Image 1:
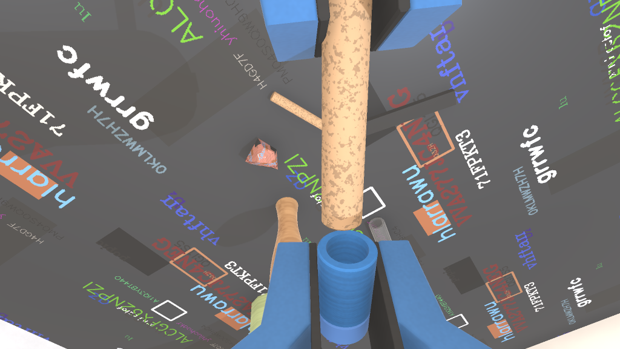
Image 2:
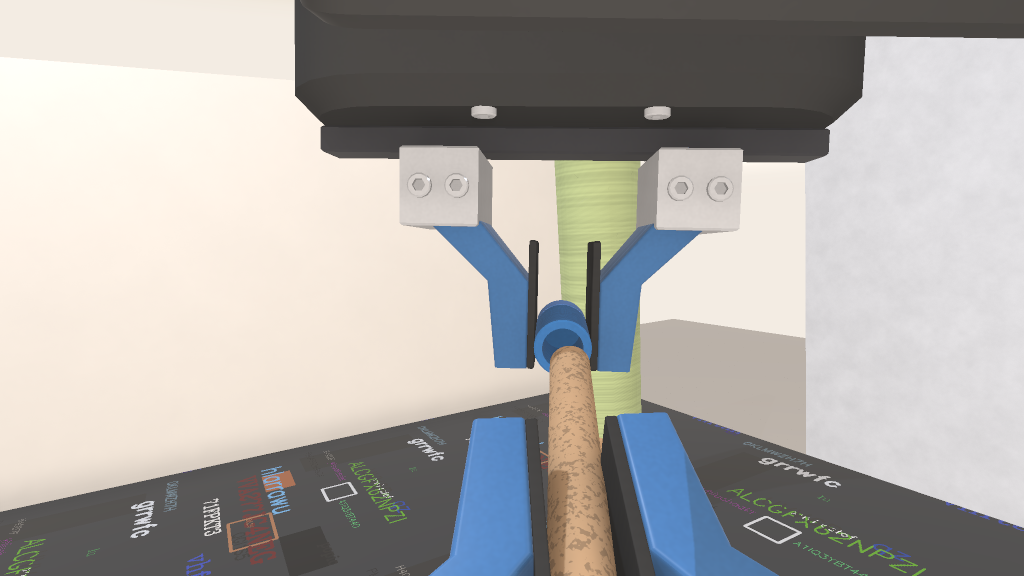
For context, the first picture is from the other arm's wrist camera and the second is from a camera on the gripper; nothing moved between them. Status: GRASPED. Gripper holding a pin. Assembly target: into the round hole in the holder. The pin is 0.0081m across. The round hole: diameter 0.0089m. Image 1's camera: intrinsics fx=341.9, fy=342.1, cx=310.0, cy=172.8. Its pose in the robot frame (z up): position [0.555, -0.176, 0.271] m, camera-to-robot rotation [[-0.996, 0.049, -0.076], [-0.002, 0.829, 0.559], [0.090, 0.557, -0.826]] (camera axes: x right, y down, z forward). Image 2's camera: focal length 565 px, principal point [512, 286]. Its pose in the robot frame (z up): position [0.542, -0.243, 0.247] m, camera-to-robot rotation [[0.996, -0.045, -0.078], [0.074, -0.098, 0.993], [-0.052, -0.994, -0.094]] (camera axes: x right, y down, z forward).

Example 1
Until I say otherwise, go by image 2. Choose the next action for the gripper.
Tilt the pin's rear end 10° to the near side, pivoting on its tip. Shift the pin 1.2 mm left and 1.4 mm to the near side. Then guide it straight in.
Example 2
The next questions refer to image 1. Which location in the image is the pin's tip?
[341, 221]
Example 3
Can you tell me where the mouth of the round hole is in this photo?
[347, 248]
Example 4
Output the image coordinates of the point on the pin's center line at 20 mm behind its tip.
[343, 123]
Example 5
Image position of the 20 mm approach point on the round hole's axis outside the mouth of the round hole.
[353, 163]
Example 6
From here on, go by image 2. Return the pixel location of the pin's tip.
[569, 362]
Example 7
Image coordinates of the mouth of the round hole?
[562, 348]
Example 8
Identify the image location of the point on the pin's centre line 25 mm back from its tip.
[573, 434]
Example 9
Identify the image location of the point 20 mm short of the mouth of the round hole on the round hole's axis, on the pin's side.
[564, 378]
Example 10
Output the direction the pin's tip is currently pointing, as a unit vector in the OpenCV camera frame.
[0.07, -0.34, 0.94]
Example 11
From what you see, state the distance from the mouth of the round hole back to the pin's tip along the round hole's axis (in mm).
5.8
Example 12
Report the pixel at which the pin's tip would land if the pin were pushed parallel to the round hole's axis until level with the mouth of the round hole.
[568, 354]
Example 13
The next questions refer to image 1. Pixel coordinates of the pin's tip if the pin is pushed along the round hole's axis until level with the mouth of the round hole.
[340, 244]
